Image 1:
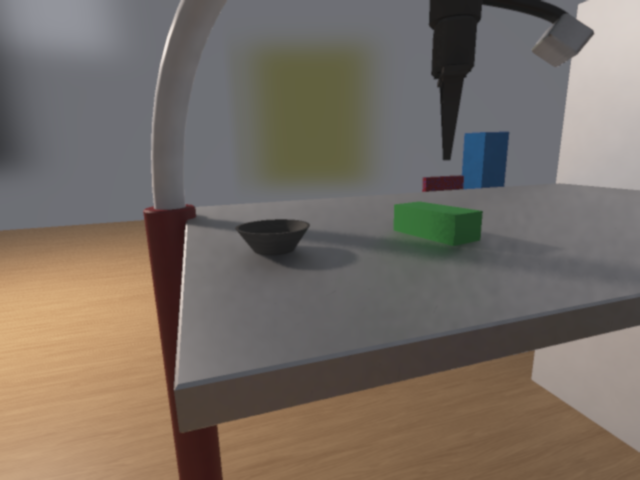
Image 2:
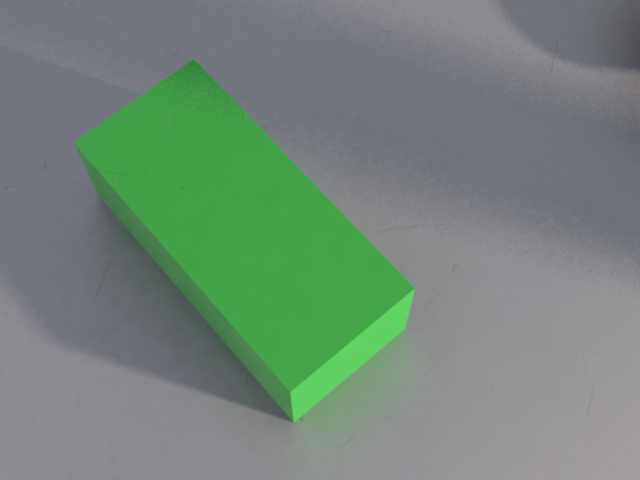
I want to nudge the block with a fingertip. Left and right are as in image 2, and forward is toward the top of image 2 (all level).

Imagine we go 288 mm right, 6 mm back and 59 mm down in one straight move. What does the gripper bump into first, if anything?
Nothing
